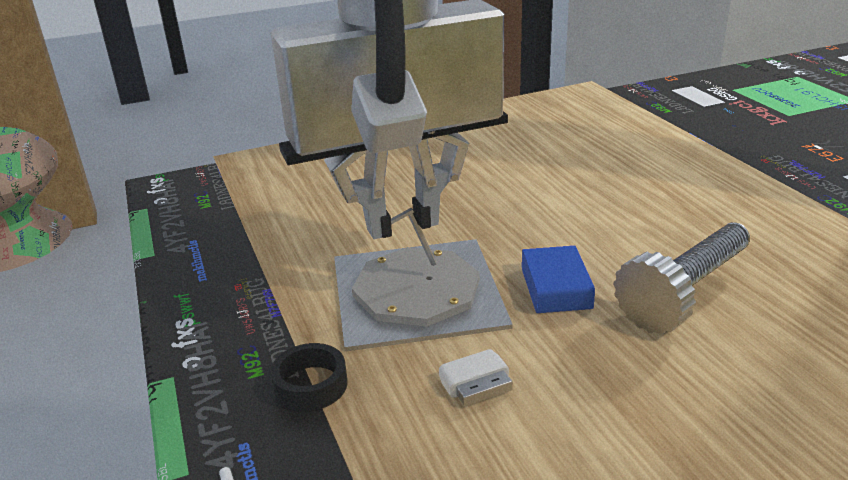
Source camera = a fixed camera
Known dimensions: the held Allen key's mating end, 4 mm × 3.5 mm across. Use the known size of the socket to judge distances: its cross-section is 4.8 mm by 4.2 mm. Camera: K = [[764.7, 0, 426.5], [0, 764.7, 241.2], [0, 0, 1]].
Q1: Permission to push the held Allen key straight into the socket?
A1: No. Swing the held Allen key's rear end 18 degrees right and 3 degrees farther from the camera, pivoting on its tip. Roll it 12 degrees clockwise, as seen from its rear end. Shift the held Allen key 3.6 mm left and 1.0 mm closer to the camera. Then push it straight in.
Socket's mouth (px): (429, 278)
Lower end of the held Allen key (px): (434, 264)
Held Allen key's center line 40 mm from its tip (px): (412, 216)
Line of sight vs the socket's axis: 56 degrees
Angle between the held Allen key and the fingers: 19 degrees
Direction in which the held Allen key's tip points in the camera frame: [0.35, 0.76, 0.54]
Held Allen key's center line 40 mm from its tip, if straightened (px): (431, 211)
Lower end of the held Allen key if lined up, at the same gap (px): (428, 265)
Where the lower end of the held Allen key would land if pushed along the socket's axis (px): (434, 277)
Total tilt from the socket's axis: 19 degrees
